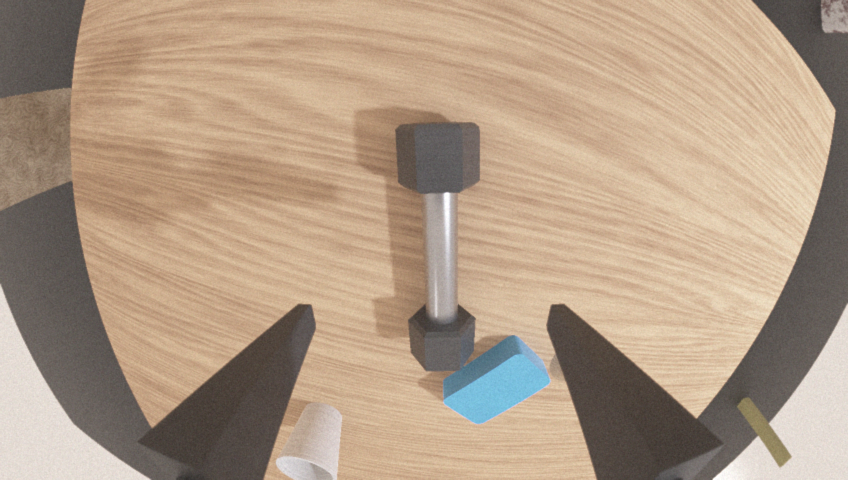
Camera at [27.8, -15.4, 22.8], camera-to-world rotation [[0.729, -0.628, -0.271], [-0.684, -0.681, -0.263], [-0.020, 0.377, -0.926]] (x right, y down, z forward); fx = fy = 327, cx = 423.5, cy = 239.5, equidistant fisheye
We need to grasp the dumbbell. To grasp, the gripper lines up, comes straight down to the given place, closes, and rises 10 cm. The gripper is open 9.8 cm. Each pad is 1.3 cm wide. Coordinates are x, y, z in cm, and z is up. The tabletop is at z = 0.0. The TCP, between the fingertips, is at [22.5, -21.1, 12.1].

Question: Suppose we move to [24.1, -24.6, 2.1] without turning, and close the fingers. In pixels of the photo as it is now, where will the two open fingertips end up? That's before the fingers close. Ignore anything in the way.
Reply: [411, 251] and [547, 251]

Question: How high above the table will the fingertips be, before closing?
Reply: 2.1 cm

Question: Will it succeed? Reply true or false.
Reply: true

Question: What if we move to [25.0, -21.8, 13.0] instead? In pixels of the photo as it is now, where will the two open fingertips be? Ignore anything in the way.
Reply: [359, 307] and [611, 301]

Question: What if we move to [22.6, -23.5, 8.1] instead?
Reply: [369, 300] and [548, 298]

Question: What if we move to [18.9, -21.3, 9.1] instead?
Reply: [295, 320] and [476, 324]

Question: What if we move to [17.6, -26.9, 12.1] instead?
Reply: [346, 423] and [523, 423]
